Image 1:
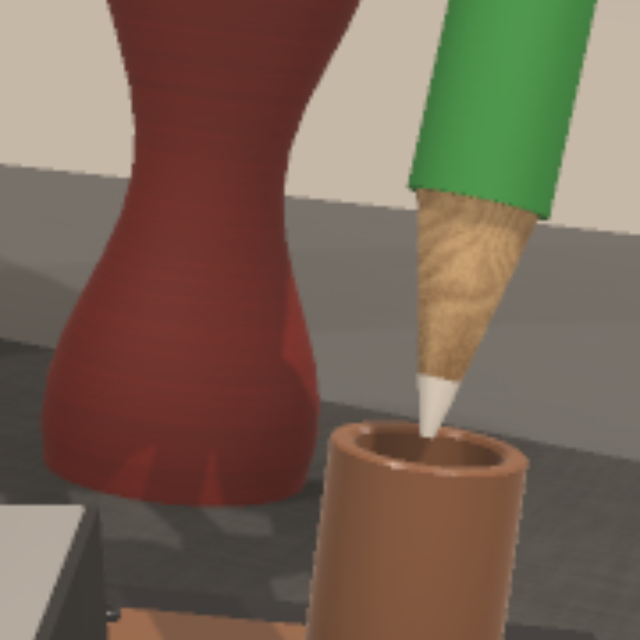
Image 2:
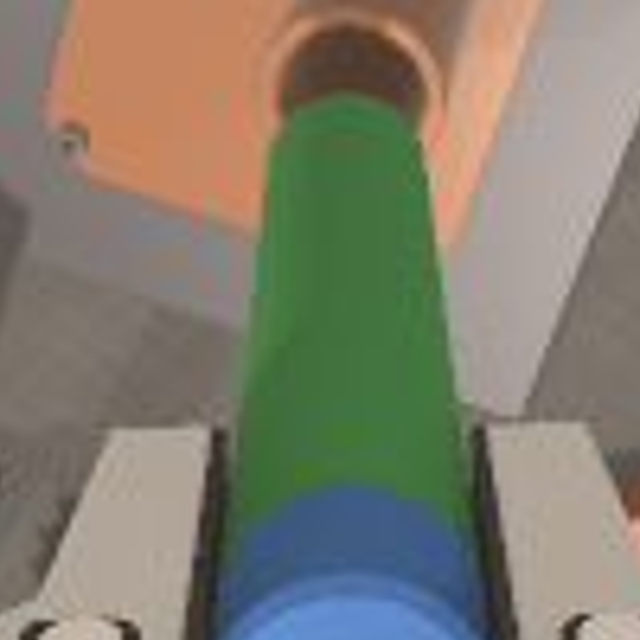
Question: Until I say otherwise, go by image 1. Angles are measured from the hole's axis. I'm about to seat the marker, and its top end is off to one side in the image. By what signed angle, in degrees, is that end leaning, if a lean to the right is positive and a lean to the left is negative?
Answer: 4.8°

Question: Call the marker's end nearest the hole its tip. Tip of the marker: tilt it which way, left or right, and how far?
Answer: 4.8° to the right

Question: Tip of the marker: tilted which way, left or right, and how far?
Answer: 4.8° to the left

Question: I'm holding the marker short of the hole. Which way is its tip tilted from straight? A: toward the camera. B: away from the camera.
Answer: A
